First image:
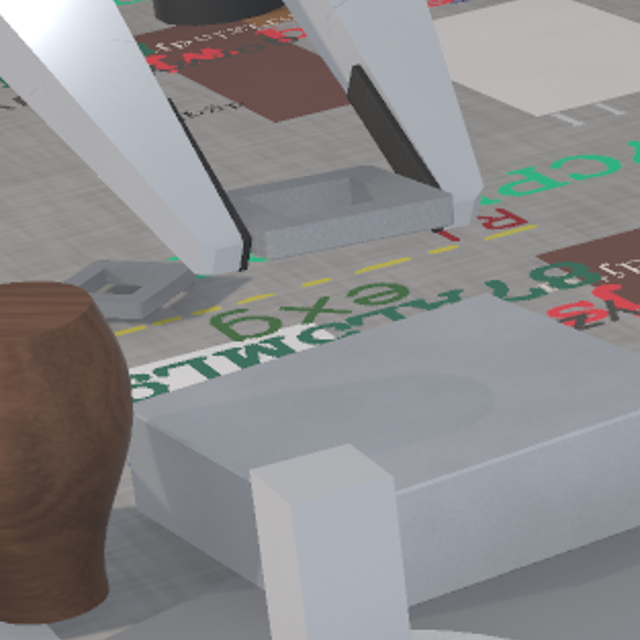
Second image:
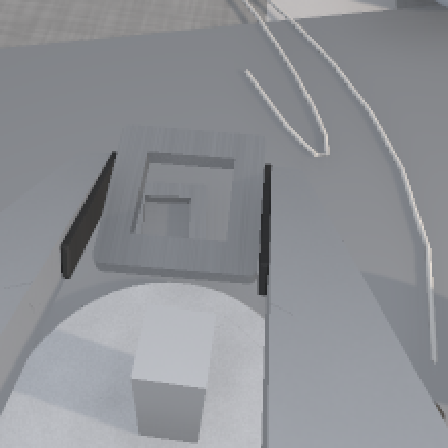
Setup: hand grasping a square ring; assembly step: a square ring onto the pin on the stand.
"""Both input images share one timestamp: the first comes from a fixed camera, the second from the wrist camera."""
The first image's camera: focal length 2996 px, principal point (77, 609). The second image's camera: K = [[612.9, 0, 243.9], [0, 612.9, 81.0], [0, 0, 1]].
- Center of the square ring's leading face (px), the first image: (322, 225)
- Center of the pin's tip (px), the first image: (320, 473)
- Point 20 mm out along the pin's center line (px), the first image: (305, 353)
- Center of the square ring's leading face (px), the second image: (186, 204)
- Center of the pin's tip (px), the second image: (175, 344)
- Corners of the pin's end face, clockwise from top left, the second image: (146, 303), (216, 313), (206, 388), (131, 378)
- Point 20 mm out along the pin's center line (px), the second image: (176, 312)
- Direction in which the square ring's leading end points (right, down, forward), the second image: [-0.03, 0.62, 0.78]
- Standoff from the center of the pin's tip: 44 mm
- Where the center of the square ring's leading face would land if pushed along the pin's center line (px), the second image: (182, 294)
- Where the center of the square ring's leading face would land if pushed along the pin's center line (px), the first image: (354, 497)
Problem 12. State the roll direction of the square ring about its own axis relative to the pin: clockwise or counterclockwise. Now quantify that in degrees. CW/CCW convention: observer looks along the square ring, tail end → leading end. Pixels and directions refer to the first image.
Counterclockwise, 2°
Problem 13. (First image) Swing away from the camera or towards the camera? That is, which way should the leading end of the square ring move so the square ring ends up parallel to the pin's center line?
Away
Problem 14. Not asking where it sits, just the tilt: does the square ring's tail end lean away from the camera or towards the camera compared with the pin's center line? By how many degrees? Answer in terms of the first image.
Away, 5°
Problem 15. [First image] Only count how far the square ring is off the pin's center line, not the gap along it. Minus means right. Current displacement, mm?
-5 mm
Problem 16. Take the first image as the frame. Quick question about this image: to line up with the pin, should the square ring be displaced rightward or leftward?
It should be displaced leftward.
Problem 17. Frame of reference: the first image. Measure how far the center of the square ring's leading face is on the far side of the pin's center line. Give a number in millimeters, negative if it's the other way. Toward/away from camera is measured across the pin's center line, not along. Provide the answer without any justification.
-11
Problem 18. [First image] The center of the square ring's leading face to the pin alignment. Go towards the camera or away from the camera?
Away
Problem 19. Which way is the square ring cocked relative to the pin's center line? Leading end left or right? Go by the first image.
Left
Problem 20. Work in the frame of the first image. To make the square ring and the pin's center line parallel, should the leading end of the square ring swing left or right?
Right
